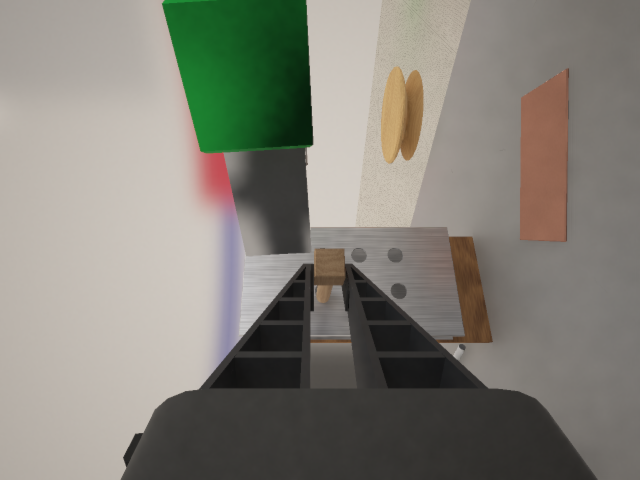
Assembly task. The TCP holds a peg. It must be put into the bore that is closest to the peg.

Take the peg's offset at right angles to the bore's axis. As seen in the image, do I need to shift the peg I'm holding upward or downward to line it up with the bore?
upward

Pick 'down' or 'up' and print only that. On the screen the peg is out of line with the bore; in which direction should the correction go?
up

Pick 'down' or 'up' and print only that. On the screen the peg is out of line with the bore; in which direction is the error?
down
